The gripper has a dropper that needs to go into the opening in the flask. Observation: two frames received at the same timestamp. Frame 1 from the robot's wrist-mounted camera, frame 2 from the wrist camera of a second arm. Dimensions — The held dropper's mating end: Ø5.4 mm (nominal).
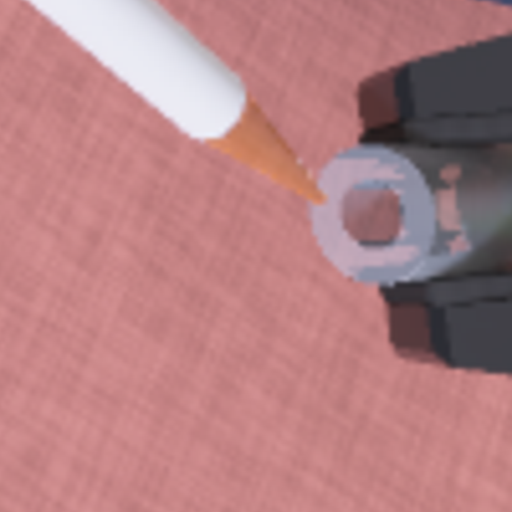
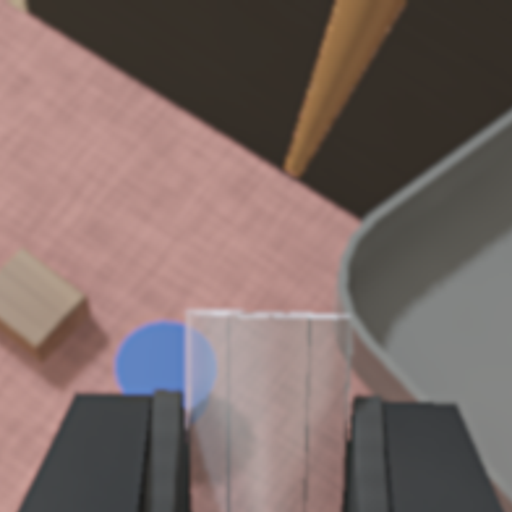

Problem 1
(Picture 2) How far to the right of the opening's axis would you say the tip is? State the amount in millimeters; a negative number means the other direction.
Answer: 1
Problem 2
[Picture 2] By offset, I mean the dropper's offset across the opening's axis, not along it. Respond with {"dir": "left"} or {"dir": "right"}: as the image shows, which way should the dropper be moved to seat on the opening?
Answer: {"dir": "left"}
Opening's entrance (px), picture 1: (371, 214)
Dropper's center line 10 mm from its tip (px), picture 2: (354, 35)
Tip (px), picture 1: (321, 199)
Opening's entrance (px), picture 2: (269, 314)
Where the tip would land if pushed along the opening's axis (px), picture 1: (365, 197)
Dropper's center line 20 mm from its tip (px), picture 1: (201, 95)
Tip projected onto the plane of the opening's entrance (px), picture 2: (289, 315)
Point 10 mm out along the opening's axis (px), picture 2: (271, 167)
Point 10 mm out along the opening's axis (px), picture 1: (325, 216)
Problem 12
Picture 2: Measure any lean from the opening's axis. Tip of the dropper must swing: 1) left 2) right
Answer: 2
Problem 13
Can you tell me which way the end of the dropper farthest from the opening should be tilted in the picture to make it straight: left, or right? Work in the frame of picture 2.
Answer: Left
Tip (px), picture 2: (292, 173)
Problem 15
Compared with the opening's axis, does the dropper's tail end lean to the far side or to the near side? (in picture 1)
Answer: Far side
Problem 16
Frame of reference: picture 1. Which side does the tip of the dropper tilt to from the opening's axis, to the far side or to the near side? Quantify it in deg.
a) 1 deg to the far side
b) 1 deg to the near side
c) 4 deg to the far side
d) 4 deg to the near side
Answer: d
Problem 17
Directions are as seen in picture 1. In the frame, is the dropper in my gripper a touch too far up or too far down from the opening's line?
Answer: up
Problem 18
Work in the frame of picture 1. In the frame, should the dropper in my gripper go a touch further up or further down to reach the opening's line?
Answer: down
